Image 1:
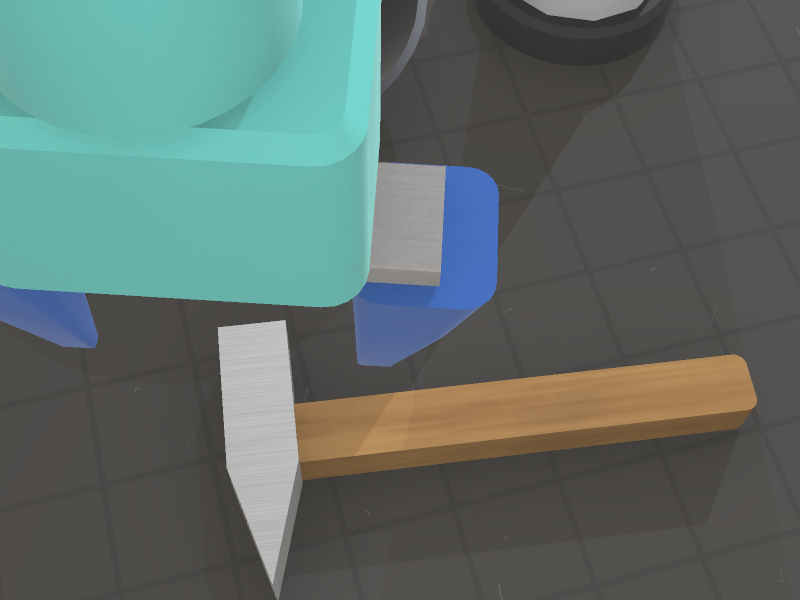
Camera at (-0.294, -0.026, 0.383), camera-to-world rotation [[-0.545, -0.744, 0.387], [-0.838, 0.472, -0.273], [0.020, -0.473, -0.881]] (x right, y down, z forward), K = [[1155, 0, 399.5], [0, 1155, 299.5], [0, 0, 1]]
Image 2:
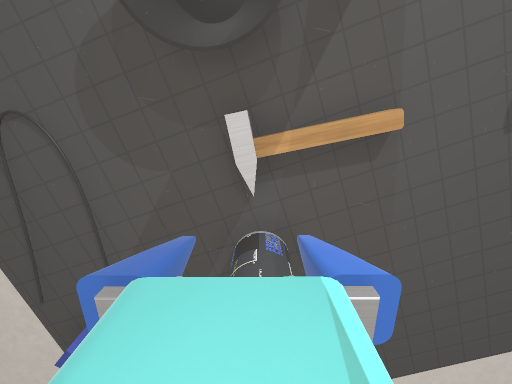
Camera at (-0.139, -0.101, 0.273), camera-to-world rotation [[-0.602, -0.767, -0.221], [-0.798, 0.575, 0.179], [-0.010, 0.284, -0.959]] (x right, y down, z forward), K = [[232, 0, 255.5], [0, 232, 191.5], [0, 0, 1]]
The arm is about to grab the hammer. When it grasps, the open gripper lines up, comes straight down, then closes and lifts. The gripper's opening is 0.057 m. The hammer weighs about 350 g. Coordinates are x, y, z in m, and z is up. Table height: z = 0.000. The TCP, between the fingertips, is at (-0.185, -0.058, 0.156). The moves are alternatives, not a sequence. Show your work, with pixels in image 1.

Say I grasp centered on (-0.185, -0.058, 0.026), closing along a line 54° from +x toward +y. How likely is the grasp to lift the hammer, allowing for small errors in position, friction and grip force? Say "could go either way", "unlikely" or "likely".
Open fingertips: (183, 522) and (362, 533)
Their height above the table: 0.026 m
Way in: clear.
Between the pads: nothing. They close 0.002 m short of it.
Answer: unlikely

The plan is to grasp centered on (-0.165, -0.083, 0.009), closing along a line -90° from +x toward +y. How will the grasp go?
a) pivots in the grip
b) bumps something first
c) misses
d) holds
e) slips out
Open fingertips: (237, 501) and (381, 416)
Their height above the table: 0.009 m
Way in: a finger hits the hammer at (236, 492).
Answer: b

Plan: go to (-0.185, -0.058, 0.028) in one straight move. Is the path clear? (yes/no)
Path of the gripper's tip: (227, 349) to (272, 525)
Height above the table: 0.156 m to 0.028 m
Nothing is in the way.
Answer: yes
